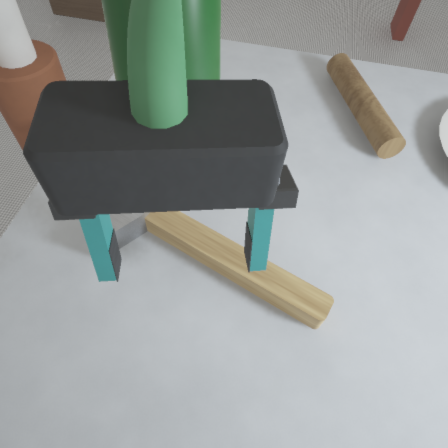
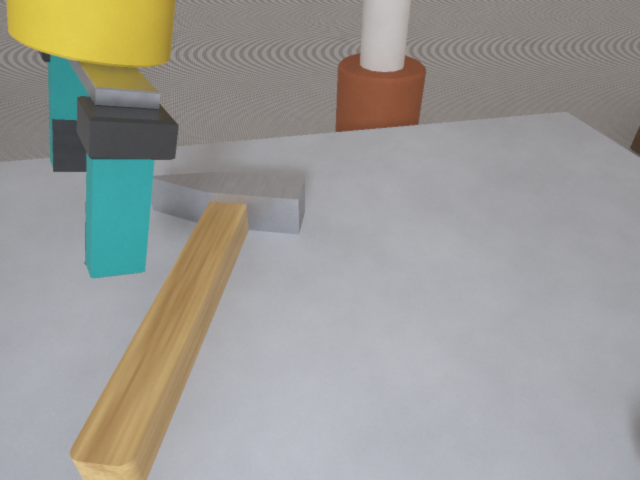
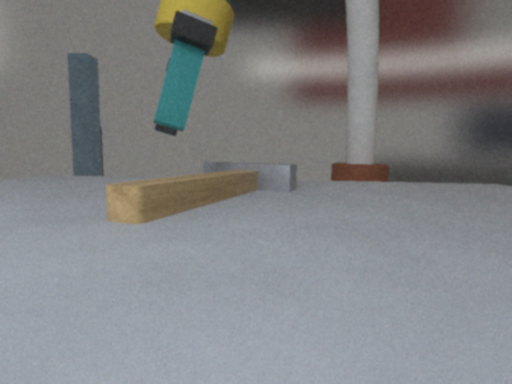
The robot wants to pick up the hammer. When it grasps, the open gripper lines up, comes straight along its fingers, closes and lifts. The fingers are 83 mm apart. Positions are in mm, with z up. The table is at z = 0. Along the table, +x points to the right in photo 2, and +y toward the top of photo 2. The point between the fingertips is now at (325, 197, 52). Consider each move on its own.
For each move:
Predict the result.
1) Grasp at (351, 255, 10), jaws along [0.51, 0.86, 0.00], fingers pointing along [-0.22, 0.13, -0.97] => It's held firmly, and lifts cleanly.
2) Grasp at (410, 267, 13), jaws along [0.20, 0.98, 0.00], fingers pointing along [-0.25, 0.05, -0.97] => It's held firmly, and lifts cleanly.
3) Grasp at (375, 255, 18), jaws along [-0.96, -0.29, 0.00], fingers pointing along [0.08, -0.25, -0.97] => A finger hits the hammer on the way in.
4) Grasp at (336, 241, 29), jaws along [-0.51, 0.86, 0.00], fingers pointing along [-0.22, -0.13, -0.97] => The fingers miss it, and close on air.
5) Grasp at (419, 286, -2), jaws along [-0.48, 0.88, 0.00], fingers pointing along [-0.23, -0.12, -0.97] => A finger hits the table on the way in.
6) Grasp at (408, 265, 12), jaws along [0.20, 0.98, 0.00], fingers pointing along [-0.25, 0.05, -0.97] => It's held firmly, and lifts cleanly.
